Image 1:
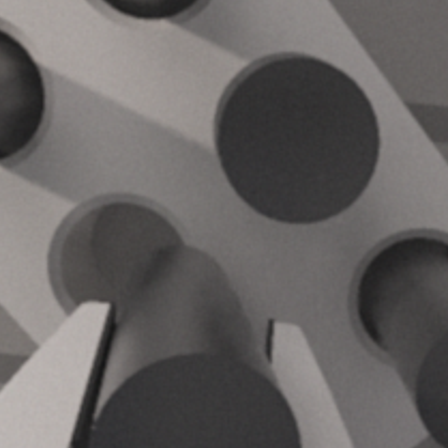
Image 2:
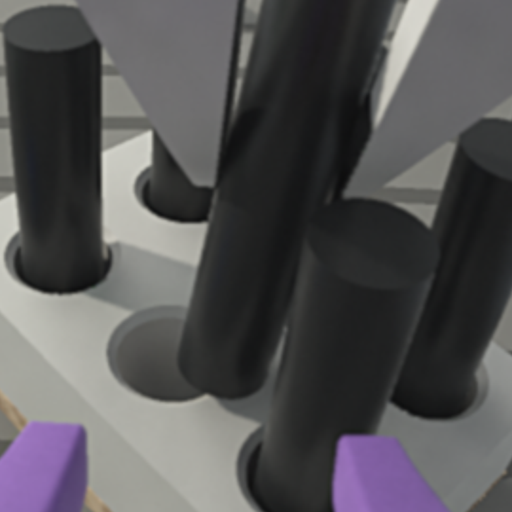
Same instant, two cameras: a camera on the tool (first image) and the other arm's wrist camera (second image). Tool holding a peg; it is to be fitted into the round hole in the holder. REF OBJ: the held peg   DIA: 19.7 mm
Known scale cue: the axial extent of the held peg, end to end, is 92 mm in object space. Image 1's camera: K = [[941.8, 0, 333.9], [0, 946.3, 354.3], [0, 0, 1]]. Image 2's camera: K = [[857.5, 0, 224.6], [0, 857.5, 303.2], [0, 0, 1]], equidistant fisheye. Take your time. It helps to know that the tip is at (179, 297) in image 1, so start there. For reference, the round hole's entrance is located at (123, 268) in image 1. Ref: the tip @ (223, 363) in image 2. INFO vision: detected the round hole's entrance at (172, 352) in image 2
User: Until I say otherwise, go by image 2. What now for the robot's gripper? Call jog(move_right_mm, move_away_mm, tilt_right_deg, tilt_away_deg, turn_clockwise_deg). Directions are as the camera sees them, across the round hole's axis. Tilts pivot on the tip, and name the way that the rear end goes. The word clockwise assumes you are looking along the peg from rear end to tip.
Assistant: jog(-10.9, 3.6, -6, -2, 0)
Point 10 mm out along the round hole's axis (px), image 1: (115, 277)
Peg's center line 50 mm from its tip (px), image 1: (185, 356)
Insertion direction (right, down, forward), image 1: [-0.06, -0.25, 0.97]
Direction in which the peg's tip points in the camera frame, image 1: [-0.18, -0.22, 0.96]
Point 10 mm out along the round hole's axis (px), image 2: (174, 320)
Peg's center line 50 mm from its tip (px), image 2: (280, 168)
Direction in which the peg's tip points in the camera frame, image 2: [-0.20, 0.71, 0.68]
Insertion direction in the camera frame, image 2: [-0.09, 0.70, 0.71]
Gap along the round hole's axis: 2 mm
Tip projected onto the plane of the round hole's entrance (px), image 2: (222, 370)
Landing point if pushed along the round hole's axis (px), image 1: (180, 295)
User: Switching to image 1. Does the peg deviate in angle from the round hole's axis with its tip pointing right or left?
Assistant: Left
